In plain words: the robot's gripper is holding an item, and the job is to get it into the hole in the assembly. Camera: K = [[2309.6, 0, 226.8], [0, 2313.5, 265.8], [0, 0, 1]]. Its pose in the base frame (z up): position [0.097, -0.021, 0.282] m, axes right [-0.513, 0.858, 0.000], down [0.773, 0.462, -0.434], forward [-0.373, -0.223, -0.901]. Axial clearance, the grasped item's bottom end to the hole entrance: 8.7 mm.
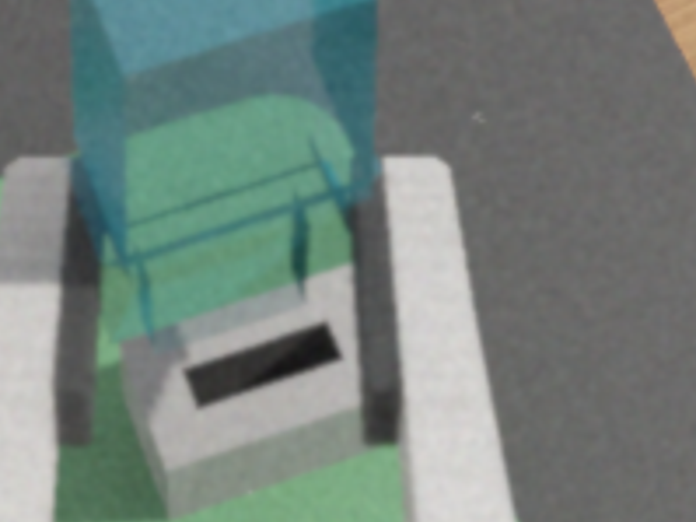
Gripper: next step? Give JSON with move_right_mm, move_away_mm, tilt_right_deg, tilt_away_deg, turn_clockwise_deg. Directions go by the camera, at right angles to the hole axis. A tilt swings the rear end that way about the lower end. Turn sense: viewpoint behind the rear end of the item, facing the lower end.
{"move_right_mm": 3.1, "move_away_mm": -0.2, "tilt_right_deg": 0, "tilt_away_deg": 0, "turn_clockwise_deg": 0}
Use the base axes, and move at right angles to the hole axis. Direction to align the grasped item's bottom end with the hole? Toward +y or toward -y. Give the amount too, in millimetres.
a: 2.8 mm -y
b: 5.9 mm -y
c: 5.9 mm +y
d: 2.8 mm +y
d
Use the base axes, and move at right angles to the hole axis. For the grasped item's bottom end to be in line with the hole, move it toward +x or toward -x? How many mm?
1.3 mm -x
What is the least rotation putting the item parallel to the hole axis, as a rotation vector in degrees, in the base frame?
[0, 0, 0]
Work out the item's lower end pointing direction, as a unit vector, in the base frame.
[0.00, 0.00, -1.00]
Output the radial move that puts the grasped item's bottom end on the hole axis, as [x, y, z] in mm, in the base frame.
[-1.3, 2.8, 0.0]
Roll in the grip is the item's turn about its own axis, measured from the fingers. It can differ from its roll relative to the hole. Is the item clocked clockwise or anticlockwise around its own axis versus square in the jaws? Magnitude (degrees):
20.1° anticlockwise
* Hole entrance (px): (263, 364)
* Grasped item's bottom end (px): (222, 313)
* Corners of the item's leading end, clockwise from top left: (144, 319), (286, 272), (300, 308), (158, 355)
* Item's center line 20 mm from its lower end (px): (222, 186)
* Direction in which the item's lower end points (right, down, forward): [0.00, 0.44, 0.90]
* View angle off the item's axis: 24.7°
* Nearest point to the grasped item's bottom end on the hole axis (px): (264, 317)
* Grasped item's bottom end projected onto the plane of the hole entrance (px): (223, 360)
